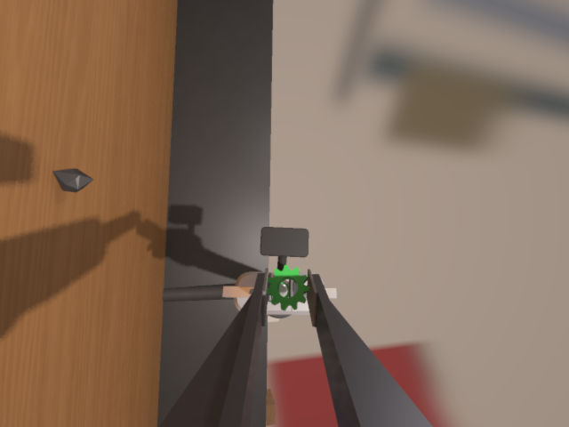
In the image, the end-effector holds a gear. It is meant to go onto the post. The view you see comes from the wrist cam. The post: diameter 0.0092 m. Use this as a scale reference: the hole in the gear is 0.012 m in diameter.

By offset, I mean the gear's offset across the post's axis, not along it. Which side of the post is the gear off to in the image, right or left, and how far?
Right, 5 mm

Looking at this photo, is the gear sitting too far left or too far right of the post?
It's sitting too far right.

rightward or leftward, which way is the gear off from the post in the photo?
rightward

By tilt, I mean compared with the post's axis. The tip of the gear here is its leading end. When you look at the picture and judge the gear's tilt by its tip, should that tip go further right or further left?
The tip should go further left.

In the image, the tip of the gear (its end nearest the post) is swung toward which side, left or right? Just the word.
right
